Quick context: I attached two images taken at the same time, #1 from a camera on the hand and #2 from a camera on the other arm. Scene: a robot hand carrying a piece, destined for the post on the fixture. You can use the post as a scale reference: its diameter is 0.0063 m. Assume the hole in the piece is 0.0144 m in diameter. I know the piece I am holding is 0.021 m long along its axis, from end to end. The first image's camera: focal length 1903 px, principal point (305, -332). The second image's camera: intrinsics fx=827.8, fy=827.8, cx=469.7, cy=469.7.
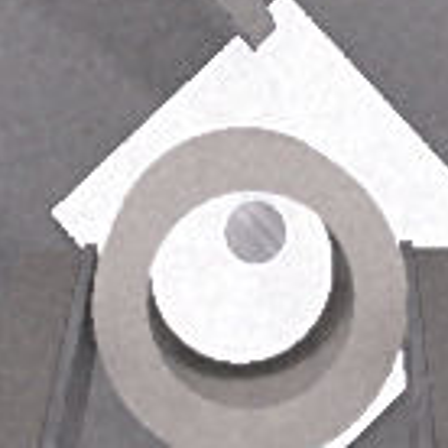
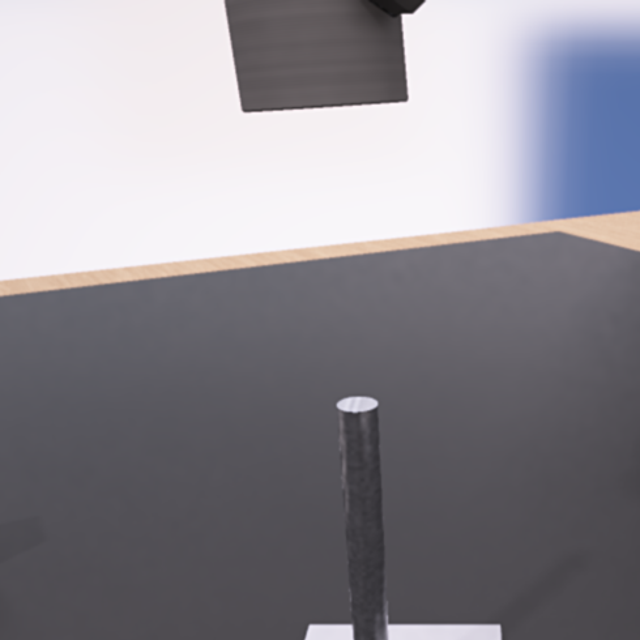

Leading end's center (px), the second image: (326, 107)
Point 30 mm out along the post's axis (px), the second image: (345, 203)
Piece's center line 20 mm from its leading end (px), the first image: (250, 298)
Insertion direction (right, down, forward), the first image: [0.00, 0.17, 0.98]
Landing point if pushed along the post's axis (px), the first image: (256, 209)

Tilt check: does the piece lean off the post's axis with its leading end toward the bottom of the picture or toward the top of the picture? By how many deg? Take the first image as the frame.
Down, 1°
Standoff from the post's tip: 42.4 mm
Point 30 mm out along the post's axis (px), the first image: (245, 273)
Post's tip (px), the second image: (357, 404)
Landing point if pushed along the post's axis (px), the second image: (345, 407)
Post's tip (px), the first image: (255, 232)
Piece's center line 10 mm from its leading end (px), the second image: (316, 21)

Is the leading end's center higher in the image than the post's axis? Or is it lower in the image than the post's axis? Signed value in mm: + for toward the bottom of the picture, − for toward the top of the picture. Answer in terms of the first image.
-2.2

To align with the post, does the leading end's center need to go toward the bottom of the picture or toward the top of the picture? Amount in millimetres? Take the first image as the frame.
Down, 2.2 mm

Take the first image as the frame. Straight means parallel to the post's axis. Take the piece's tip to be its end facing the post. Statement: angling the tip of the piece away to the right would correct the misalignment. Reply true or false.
true
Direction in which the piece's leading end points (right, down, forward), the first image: [-0.06, 0.20, 0.98]
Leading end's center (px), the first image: (241, 266)

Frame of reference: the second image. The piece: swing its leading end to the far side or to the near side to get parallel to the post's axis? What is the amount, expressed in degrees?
Far side, 2°

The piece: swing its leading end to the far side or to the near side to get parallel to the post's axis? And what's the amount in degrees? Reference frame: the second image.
Far side, 2°
